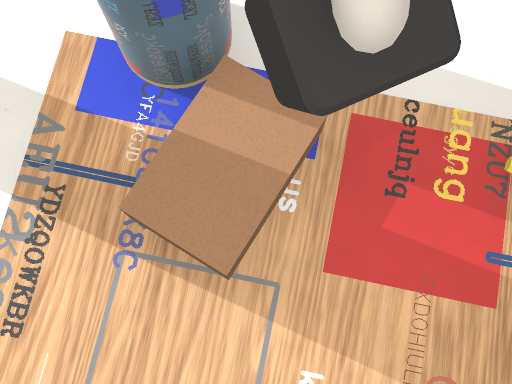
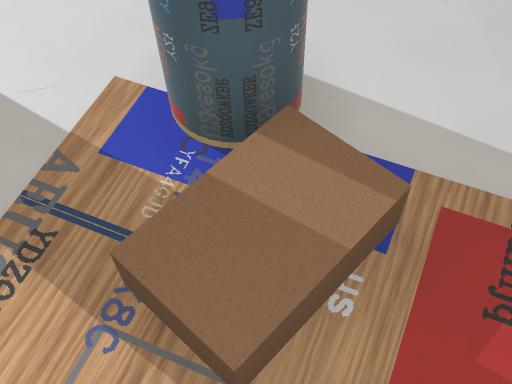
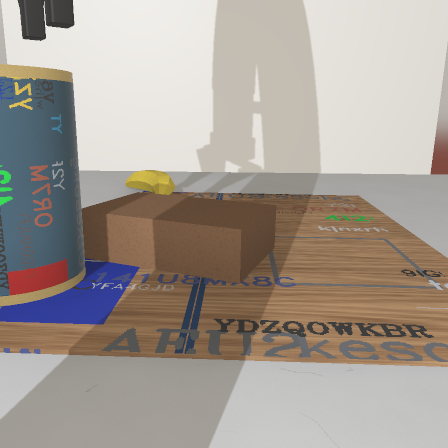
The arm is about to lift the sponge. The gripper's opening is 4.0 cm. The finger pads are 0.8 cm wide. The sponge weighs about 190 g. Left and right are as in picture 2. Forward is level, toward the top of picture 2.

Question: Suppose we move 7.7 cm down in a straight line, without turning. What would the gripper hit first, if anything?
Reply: The can
